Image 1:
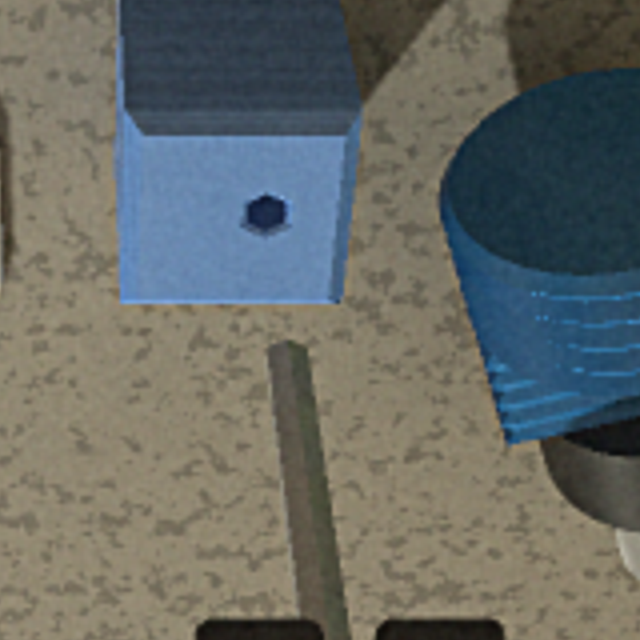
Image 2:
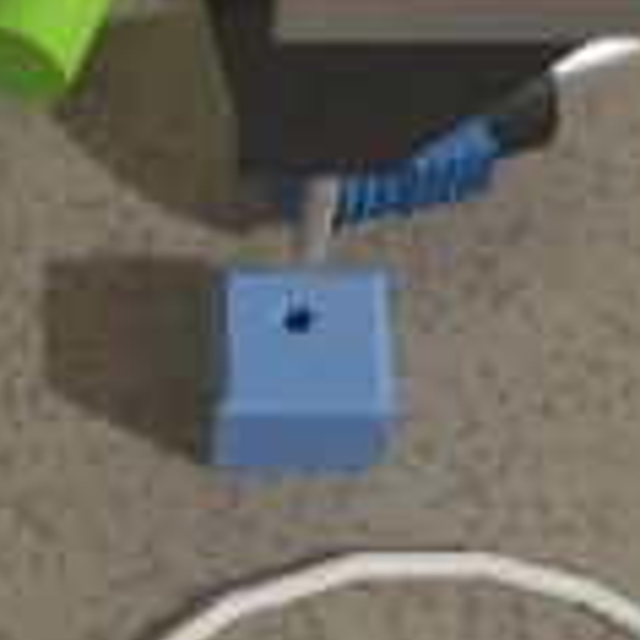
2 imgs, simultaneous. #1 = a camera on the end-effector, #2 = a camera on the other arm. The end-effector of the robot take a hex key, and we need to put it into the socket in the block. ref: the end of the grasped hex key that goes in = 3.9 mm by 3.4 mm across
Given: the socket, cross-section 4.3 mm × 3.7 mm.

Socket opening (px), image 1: (266, 215)
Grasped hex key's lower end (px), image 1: (285, 354)
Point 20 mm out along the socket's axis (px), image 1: (288, 375)
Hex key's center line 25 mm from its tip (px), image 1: (319, 601)
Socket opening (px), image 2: (297, 317)
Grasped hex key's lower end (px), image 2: (308, 254)
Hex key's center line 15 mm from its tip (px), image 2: (320, 192)
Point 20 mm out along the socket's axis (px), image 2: (310, 244)
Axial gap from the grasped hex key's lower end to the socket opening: 17.5 mm
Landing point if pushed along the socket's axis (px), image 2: (297, 317)
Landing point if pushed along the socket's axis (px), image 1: (266, 215)
